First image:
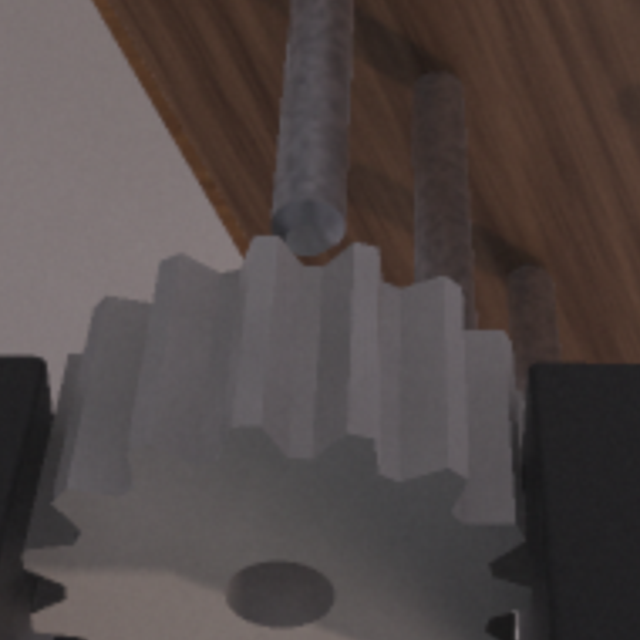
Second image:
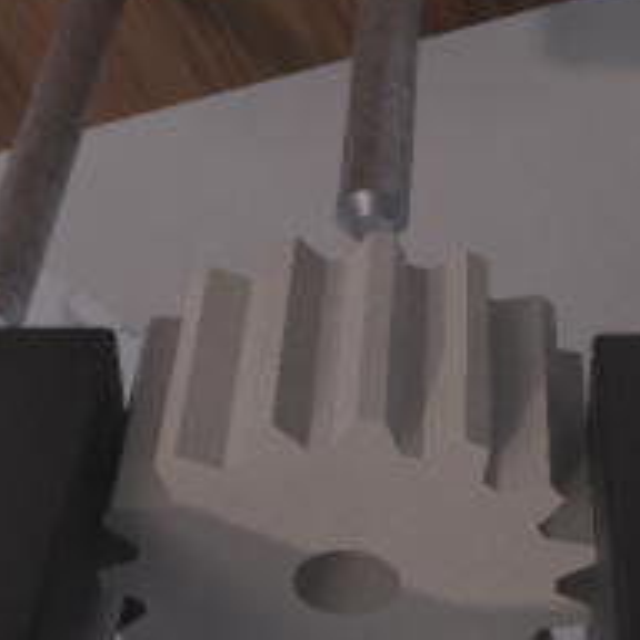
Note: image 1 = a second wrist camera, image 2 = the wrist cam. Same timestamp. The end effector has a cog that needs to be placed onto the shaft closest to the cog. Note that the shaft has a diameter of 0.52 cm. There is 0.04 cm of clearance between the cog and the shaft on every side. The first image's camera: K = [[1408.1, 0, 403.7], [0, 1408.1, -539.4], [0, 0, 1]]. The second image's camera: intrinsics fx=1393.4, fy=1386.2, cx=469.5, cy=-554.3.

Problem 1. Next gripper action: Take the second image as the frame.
It's lined up and straight, so guide it straight on.
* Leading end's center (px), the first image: [294, 397]
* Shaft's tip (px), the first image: [307, 241]
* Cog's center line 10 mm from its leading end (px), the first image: [281, 578]
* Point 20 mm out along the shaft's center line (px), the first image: [286, 563]
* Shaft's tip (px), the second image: [371, 230]
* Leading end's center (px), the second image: [360, 387]
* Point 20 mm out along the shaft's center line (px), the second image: [344, 549]
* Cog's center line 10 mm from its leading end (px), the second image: [347, 566]
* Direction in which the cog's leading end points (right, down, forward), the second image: [0.00, -0.39, 0.92]
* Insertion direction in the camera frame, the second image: [0.01, -0.39, 0.92]
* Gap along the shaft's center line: 10.8 mm
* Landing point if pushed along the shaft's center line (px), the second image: [373, 231]
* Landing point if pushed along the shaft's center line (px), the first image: [304, 239]
